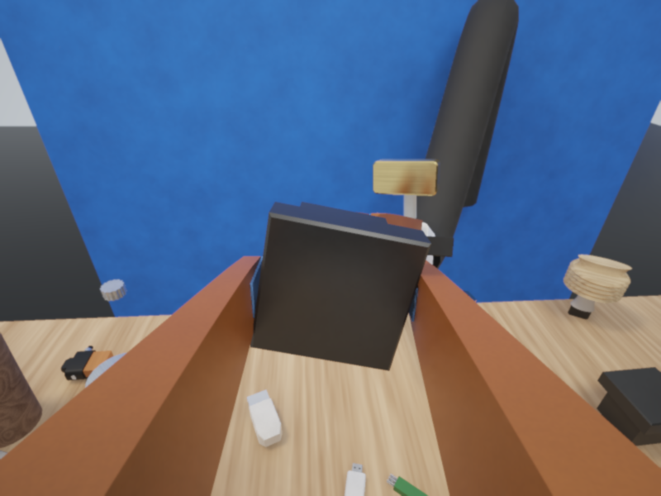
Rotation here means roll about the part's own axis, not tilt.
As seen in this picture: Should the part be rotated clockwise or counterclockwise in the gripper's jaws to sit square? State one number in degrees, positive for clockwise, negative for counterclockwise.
-11
